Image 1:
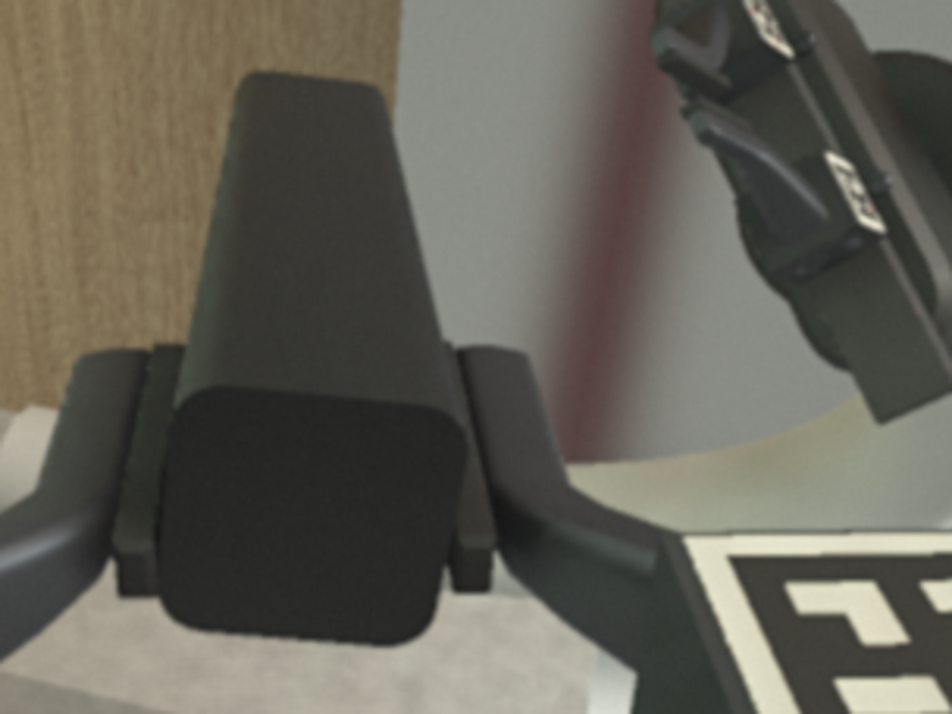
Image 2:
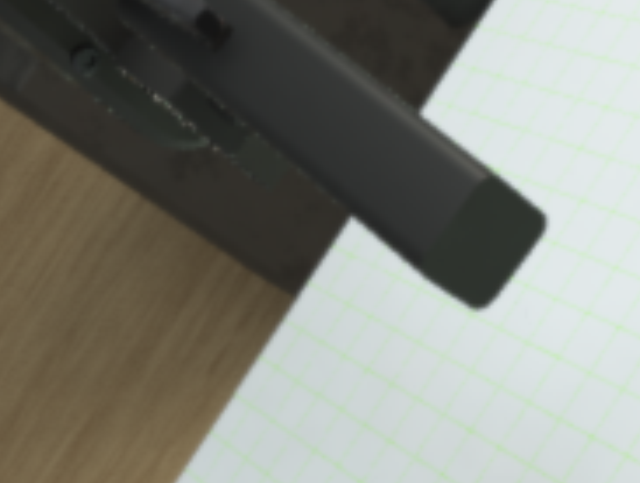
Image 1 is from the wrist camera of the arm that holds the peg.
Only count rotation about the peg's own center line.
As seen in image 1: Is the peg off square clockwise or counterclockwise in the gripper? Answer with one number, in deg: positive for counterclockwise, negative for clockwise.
-7
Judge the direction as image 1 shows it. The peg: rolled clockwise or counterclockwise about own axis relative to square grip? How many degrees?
clockwise, 7 degrees
